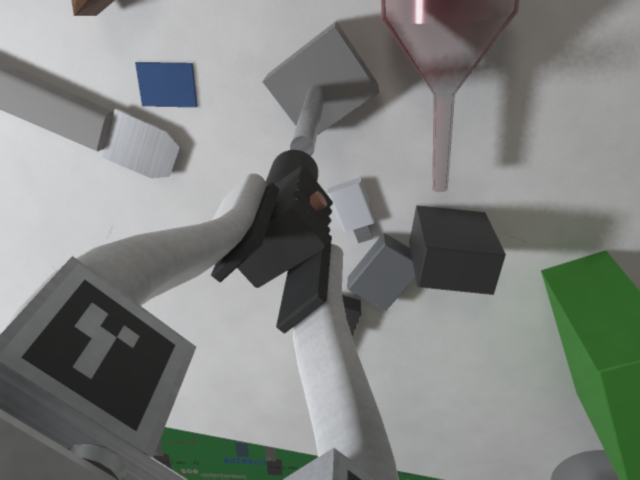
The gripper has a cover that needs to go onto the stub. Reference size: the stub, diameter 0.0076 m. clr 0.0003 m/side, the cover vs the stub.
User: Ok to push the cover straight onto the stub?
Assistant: Yes. It's lined up and straight, so guide it straight on.
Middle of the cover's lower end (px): (294, 172)
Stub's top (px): (302, 148)
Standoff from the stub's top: 20.3 mm
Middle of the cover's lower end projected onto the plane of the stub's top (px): (301, 147)
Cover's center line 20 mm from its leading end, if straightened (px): (286, 202)
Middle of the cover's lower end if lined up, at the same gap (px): (295, 172)
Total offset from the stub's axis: 0.3 mm
